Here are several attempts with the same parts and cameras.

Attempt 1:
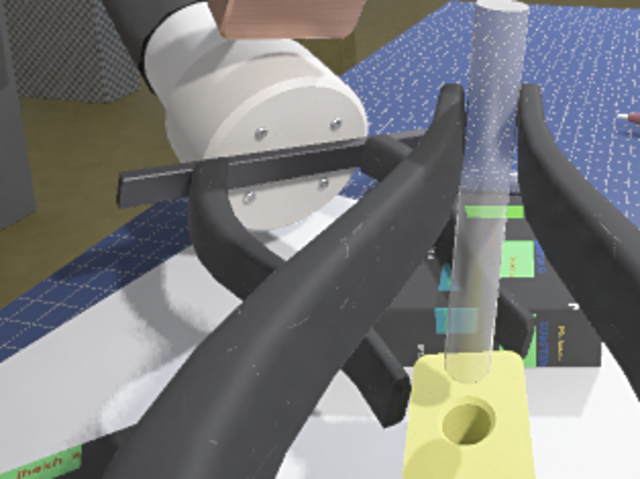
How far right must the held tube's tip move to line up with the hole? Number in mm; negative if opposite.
0
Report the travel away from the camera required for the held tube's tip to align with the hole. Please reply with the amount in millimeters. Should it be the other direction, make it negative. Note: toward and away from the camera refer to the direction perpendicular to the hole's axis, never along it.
-2
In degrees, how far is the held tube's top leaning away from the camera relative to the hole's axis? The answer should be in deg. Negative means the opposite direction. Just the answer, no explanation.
-1
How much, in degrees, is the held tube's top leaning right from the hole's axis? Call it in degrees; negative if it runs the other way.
6

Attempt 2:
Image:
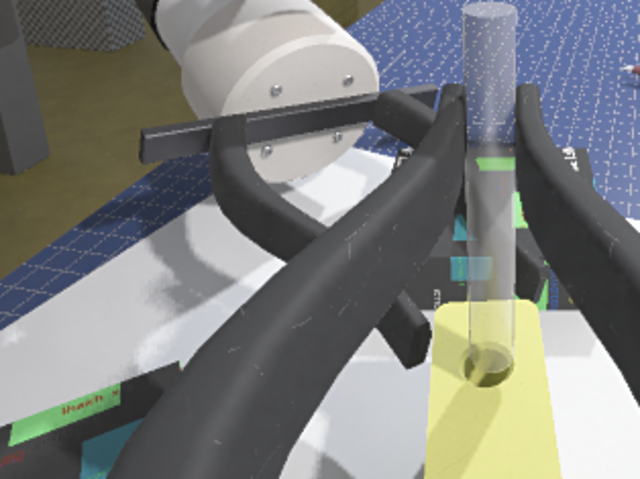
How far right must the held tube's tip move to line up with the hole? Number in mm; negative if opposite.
-1
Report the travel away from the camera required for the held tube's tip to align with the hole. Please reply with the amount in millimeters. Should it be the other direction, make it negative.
3
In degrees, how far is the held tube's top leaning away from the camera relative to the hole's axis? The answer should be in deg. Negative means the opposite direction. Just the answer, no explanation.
0
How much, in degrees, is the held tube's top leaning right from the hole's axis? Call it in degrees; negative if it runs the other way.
0

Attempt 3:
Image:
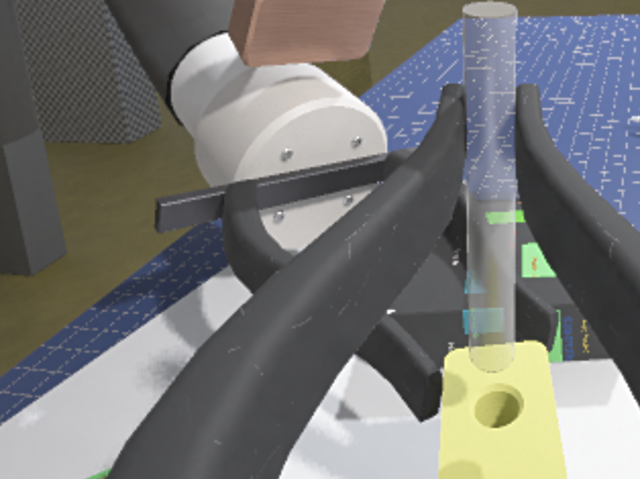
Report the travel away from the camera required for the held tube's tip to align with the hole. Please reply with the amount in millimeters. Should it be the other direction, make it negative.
3
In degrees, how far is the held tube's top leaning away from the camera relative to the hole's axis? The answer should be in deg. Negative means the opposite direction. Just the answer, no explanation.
-6
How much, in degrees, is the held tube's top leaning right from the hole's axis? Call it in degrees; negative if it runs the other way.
3
